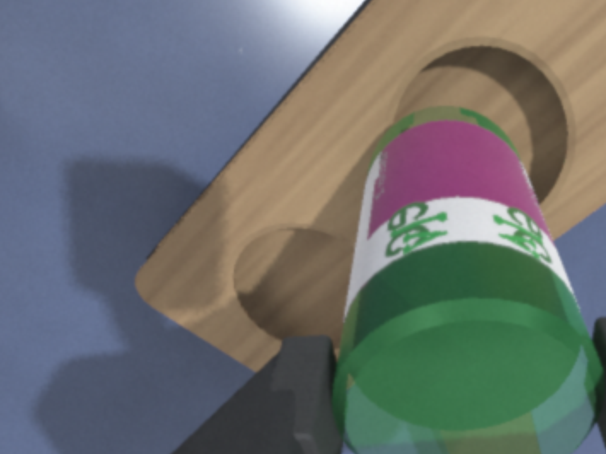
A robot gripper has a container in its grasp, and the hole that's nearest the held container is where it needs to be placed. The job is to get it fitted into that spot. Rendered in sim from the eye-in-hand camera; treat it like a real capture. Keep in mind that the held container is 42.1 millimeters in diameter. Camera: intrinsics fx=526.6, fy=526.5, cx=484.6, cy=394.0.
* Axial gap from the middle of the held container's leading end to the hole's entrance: 5.4 mm
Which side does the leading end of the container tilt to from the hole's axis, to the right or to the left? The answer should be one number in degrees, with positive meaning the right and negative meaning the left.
-2
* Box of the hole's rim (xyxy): [392, 46, 568, 231]
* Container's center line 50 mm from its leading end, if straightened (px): x=448, y=293
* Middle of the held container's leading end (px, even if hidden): x=446, y=188
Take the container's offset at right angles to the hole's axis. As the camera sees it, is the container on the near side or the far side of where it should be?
the far side
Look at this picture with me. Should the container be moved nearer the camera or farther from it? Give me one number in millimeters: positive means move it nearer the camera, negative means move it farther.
+7.5 mm
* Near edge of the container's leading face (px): x=439, y=112
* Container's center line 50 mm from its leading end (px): x=458, y=290
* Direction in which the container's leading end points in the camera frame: [-0.10, -0.69, 0.72]
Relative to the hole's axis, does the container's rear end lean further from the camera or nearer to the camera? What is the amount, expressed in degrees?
Nearer, 1°
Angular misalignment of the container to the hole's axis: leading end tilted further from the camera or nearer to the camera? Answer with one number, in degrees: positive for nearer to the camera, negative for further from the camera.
-1
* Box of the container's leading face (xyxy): [375, 112, 516, 252]
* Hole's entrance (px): x=480, y=150
